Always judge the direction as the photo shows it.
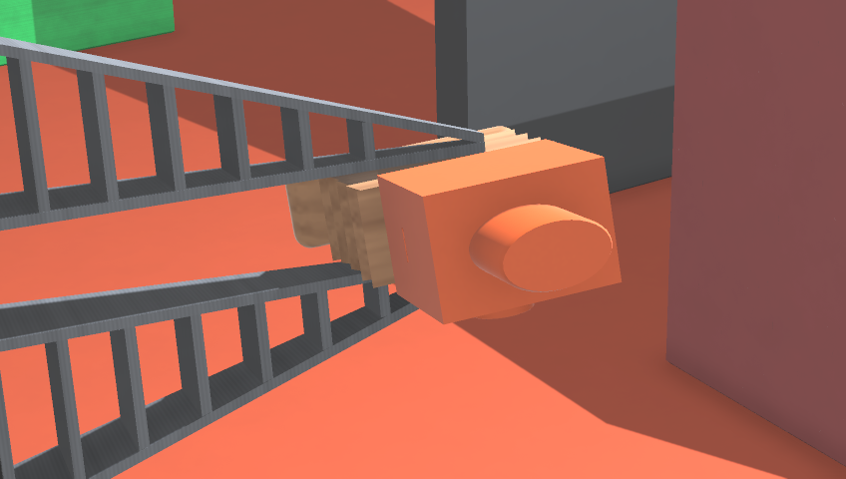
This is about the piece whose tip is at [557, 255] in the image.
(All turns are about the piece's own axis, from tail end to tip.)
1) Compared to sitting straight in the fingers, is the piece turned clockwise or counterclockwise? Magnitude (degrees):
Counterclockwise, 4.0 degrees
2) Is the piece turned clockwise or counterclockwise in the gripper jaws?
Counterclockwise
